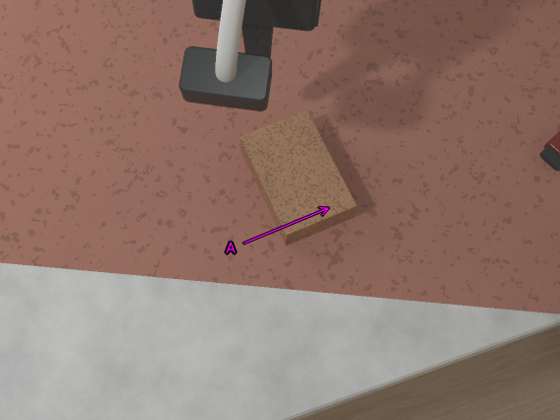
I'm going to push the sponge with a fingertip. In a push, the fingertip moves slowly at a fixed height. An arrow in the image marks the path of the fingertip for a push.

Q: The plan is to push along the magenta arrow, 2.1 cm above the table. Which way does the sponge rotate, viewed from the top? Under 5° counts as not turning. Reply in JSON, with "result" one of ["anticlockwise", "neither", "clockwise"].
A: {"result": "anticlockwise"}

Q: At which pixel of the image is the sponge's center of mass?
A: [296, 177]

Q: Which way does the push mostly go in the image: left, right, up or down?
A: right
